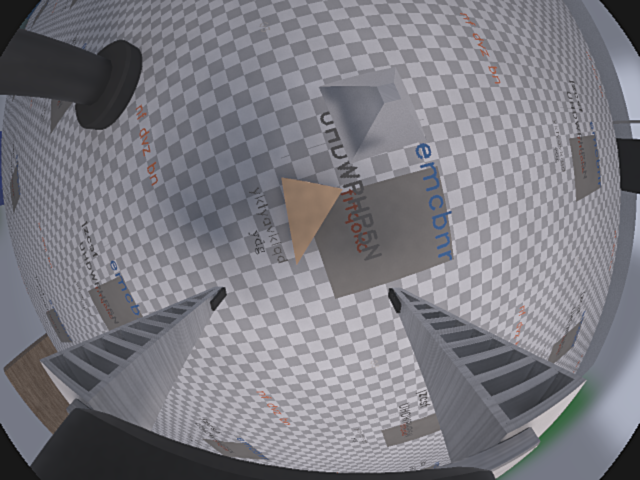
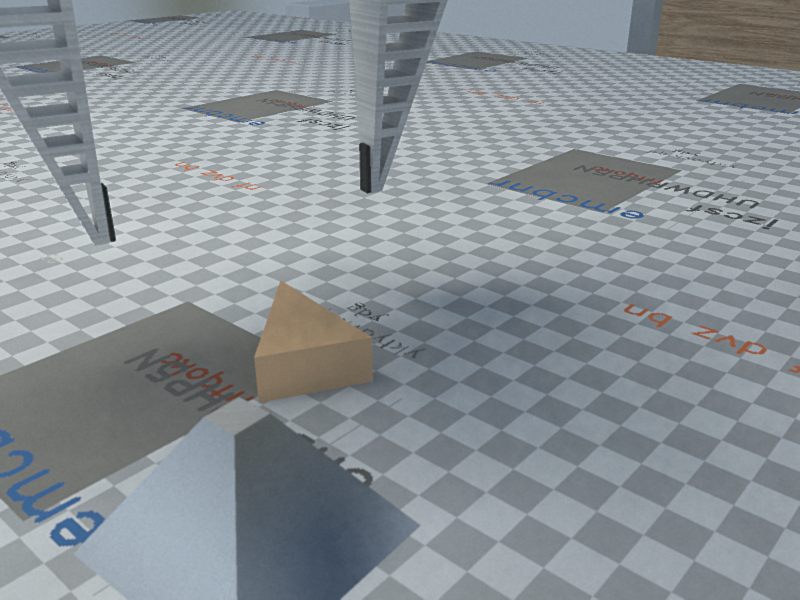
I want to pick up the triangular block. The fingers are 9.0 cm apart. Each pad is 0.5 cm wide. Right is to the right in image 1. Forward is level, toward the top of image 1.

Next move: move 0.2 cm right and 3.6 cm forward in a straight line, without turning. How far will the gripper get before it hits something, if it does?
All the way
